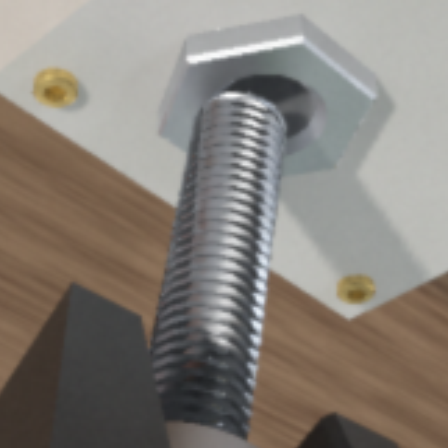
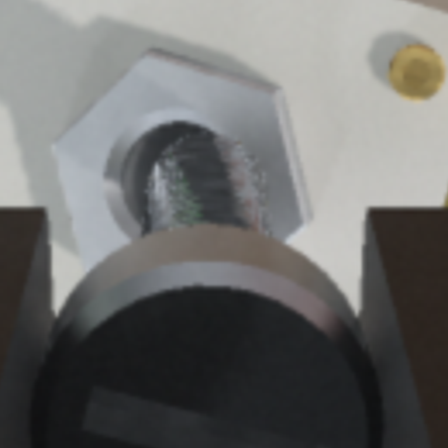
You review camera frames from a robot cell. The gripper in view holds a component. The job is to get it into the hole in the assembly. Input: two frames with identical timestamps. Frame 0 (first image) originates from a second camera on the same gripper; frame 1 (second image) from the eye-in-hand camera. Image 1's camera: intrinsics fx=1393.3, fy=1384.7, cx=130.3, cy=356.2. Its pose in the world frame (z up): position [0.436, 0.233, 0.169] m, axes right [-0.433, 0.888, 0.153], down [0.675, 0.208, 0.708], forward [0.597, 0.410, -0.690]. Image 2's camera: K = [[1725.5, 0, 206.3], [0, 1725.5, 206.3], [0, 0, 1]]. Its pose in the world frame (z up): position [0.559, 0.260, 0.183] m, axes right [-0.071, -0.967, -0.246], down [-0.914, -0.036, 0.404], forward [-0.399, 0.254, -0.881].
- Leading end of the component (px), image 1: (240, 127)
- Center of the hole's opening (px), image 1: (264, 118)
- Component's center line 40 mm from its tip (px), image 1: (193, 417)
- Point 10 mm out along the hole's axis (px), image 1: (266, 190)
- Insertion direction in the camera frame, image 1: [0.03, -0.84, 0.54]
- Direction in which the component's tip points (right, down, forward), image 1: [0.15, -0.73, 0.66]
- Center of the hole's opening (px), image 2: (177, 184)
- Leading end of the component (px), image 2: (206, 188)
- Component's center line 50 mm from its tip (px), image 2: (206, 393)
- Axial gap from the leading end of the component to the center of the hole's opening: 2.6 mm
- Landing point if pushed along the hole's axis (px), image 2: (212, 183)
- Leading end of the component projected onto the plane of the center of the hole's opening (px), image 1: (240, 109)
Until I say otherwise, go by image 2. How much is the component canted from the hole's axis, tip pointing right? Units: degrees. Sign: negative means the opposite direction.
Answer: -10
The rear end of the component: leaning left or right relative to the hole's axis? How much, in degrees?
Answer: Right, 10 deg
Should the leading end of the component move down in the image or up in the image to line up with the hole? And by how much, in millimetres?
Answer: Down, 0.1 mm
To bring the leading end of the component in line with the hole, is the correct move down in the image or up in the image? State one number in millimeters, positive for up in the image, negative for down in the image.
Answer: -0.1
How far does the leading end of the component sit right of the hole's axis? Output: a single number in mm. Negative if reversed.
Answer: 3.0
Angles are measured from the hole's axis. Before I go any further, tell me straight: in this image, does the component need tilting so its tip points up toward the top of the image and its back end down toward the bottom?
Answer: No
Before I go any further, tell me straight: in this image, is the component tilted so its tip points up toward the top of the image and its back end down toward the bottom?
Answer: Yes
